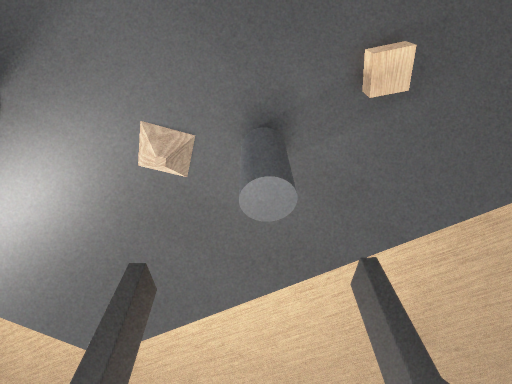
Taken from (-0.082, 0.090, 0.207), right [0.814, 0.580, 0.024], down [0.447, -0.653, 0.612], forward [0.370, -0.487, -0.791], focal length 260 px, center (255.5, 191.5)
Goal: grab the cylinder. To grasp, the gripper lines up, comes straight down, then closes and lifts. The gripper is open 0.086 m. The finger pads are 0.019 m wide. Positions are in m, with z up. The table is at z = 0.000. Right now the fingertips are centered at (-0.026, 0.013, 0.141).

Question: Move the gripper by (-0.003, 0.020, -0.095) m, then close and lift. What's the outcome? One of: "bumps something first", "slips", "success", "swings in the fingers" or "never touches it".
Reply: never touches it

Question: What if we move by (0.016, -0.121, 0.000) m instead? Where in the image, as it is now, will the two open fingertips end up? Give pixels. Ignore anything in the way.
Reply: (106, 373) and (234, 369)

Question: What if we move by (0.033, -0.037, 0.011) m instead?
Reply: (181, 353) and (350, 348)

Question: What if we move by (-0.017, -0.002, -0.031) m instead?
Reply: (135, 212) and (309, 209)

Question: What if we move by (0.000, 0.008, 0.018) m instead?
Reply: (145, 310) and (387, 303)

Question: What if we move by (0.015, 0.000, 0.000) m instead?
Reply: (184, 288) and (377, 283)

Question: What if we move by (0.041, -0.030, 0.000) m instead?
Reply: (204, 329) and (363, 324)

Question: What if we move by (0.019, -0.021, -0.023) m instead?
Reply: (182, 270) and (336, 266)

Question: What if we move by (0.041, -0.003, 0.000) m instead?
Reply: (231, 307) and (406, 303)
